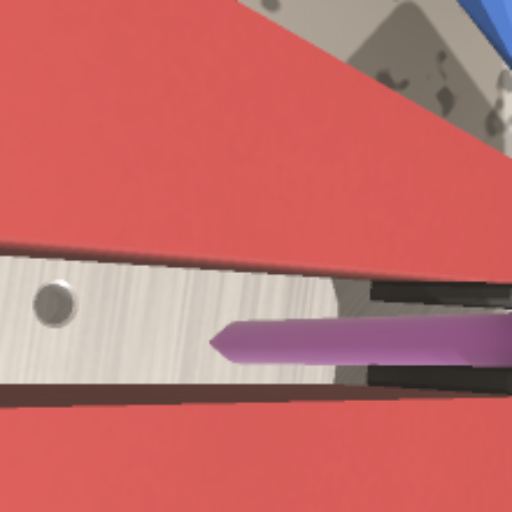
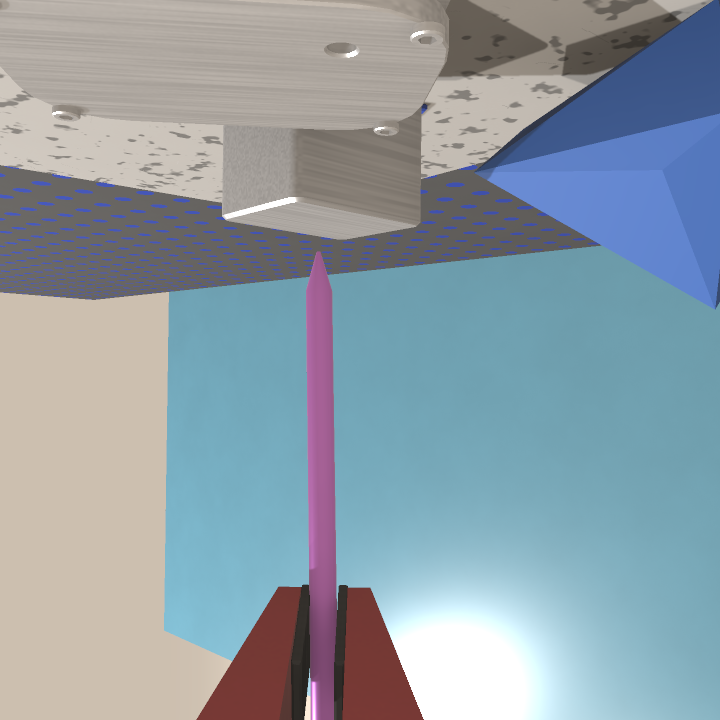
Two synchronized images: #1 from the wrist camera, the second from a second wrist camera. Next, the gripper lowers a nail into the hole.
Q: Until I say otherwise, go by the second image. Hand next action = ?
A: Tilt the nail's tail end 5° farther from the camera, pivoting on its tip. Move the nail 3 mm right and 3 mm closer to the camera. Then slide it straight in.
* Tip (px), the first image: (212, 342)
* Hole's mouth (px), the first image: (55, 304)
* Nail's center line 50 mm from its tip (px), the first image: (479, 340)
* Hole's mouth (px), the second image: (341, 50)
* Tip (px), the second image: (318, 251)
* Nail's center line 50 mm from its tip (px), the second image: (322, 565)
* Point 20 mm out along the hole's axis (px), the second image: (340, 176)
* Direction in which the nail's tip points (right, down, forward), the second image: [-0.02, -1.00, 0.09]
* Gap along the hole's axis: 32 mm
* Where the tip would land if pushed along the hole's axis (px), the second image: (320, 58)
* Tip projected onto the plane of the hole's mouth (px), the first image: (80, 334)
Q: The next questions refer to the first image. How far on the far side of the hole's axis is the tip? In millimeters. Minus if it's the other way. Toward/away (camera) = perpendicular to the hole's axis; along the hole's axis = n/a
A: 3
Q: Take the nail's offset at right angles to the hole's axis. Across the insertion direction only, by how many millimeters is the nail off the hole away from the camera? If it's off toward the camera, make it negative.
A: +3 mm
